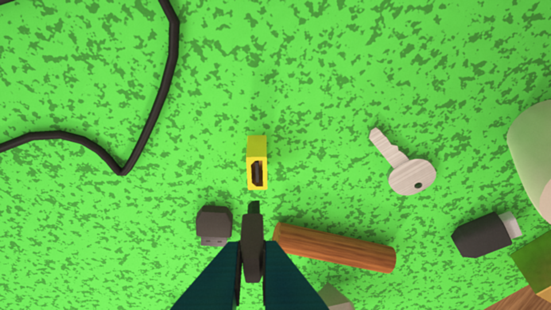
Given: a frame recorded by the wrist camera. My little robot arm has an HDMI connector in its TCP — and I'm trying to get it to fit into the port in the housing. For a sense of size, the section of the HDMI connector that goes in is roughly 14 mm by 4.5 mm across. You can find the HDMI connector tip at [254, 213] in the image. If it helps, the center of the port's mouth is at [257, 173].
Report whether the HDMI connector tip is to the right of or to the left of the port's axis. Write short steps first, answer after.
Tip at [254, 213], port at [257, 173]
Gap along the axis ≈ 23.2 mm
Pushed straight in, it lands at [255, 175]
Its miss has a component of 1.7 px to the left
Scale that way ≈ 2.32 px/mm
Offset = 1.7 / 2.32 = 0.7 mm
So: left

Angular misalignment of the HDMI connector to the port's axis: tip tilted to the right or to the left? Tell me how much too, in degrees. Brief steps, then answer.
Tip at [254, 213]
20 mm back along its center line: [252, 255]
If it were straight, that would be at [253, 256]
The difference has a component of 0.8 px to the left
At about 2.95 px/mm, that's 0.8 / 2.95 = 0.3 mm
Its rear end leans asin(0.3 / 20) = 1° that way, so its tip points to the right
So: right, 1 degree
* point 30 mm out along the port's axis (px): [256, 225]
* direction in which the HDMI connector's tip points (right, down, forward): [-0.02, -0.58, 0.82]
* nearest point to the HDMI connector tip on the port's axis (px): [256, 212]
